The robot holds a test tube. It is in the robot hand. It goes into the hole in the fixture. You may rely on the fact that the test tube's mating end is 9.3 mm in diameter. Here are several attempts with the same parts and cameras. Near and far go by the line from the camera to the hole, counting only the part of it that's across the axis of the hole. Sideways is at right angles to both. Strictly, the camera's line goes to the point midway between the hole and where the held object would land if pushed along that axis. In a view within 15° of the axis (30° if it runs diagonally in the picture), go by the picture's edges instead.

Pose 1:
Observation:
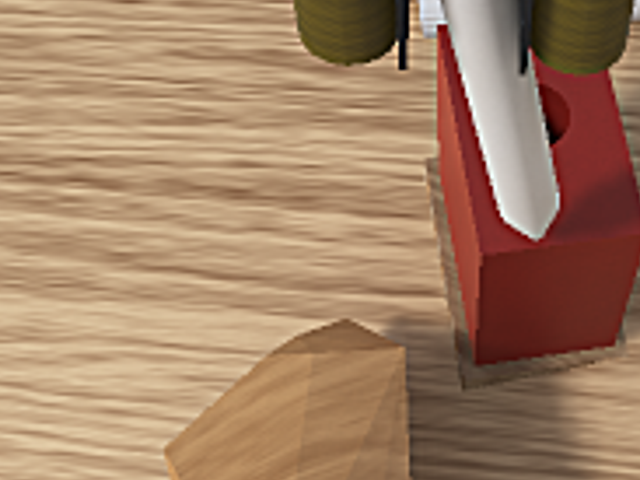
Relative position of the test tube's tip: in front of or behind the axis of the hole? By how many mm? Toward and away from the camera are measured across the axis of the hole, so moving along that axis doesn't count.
in front, 23.6 mm
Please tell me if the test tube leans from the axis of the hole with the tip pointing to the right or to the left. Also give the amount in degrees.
right, 12°
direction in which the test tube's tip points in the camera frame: [0.12, 0.44, 0.89]
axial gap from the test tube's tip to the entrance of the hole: 3.0 mm

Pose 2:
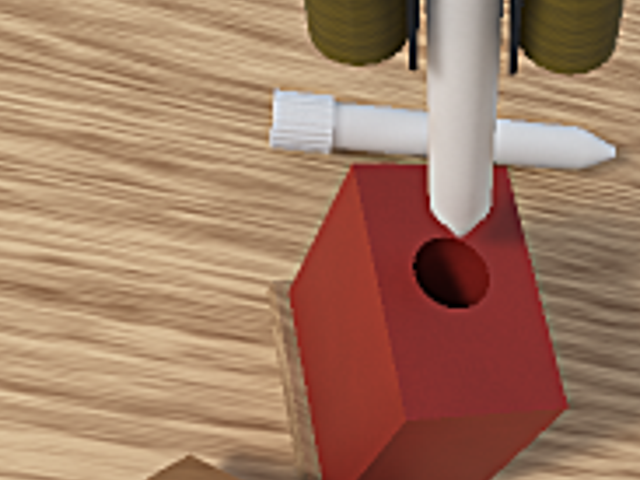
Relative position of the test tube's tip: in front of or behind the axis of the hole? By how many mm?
behind, 2.9 mm
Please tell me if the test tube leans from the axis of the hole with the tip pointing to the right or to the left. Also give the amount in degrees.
right, 17°
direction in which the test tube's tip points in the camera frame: [-0.08, 0.43, 0.90]
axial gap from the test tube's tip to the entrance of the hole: 6.6 mm

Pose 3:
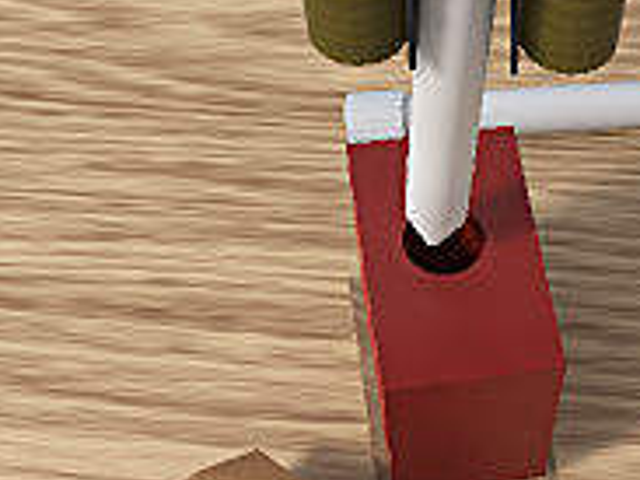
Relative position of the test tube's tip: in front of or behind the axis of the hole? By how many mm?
in front, 0.2 mm
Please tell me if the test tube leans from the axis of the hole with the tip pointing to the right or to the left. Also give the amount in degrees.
left, 4°
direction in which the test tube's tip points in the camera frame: [-0.14, 0.47, 0.87]
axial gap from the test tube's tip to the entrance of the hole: 0.2 mm

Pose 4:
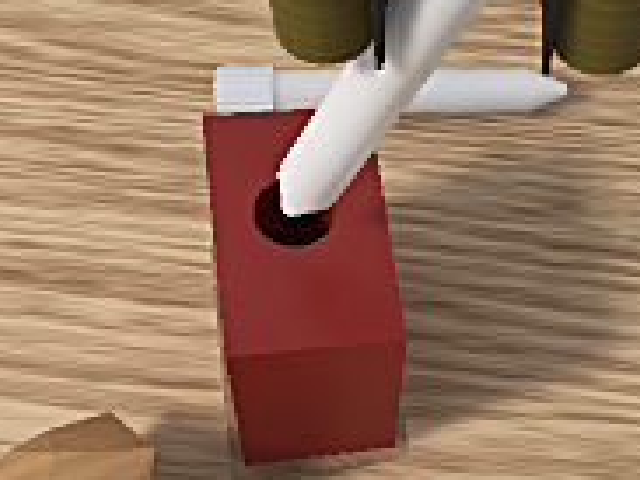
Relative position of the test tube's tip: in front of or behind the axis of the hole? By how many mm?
in front, 5.5 mm
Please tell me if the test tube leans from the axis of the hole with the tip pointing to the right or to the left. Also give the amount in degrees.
left, 21°
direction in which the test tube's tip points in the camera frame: [-0.51, 0.38, 0.77]
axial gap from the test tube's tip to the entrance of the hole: 9.4 mm

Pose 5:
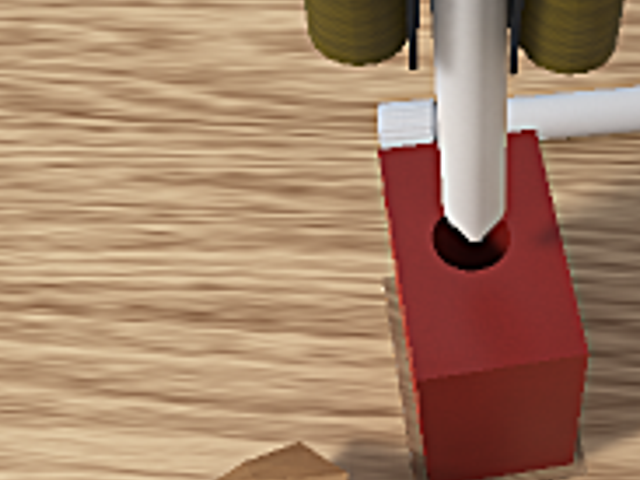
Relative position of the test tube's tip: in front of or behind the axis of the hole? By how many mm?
in front, 5.5 mm
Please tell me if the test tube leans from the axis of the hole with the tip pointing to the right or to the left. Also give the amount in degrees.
0°
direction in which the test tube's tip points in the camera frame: [-0.04, 0.45, 0.89]
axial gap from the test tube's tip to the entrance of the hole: 8.9 mm

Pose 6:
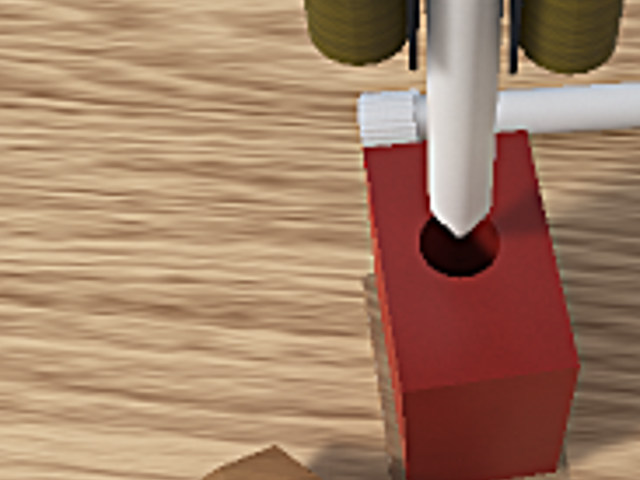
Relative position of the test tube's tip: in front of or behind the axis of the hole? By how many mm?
0.0 mm
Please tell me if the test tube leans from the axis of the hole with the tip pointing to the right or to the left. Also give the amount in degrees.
0°
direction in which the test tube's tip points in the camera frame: [-0.08, 0.43, 0.90]
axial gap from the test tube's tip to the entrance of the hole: 3.7 mm

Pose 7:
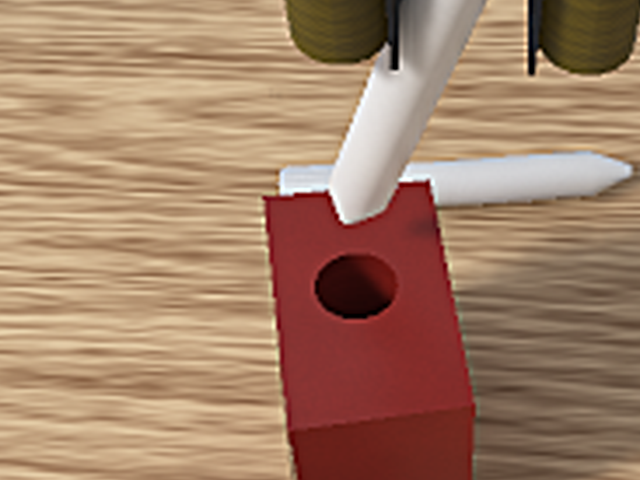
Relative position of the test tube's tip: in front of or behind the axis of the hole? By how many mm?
behind, 7.1 mm
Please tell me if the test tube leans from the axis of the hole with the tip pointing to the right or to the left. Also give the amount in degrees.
left, 16°
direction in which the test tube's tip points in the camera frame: [-0.36, 0.40, 0.84]
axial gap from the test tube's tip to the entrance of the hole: 8.0 mm
